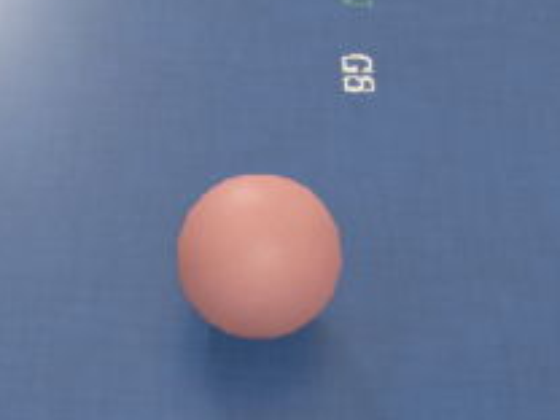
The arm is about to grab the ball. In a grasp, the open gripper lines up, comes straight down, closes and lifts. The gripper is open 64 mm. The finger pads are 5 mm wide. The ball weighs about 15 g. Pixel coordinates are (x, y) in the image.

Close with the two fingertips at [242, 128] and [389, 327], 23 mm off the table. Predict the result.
It slips out as the fingers close.
